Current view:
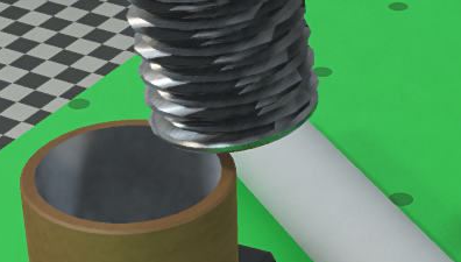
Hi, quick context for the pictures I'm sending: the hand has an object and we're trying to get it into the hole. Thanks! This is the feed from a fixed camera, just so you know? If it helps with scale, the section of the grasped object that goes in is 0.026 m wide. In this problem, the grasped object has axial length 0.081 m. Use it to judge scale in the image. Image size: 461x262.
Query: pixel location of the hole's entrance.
[128, 171]
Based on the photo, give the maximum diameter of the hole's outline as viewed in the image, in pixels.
187 px
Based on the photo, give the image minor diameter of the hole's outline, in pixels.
97 px
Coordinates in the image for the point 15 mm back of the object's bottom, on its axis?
[218, 21]
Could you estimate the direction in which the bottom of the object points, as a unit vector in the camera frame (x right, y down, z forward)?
[0.16, 0.82, 0.55]
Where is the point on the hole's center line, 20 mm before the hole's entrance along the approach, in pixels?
[119, 48]
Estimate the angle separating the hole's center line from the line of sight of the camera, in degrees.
59°
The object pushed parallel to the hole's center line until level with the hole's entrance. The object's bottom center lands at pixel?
[236, 145]
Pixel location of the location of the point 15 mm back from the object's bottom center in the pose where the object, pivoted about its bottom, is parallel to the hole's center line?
[233, 21]
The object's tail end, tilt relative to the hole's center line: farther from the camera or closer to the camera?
farther
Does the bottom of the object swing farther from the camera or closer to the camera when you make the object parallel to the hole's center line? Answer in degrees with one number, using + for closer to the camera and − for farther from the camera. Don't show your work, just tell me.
-2
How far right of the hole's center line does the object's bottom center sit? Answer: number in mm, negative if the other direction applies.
+16.3
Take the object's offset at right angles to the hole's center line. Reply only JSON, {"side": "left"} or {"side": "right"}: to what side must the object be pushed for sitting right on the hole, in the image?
{"side": "left"}
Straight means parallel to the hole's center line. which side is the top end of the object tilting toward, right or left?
left
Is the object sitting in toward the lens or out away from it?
out
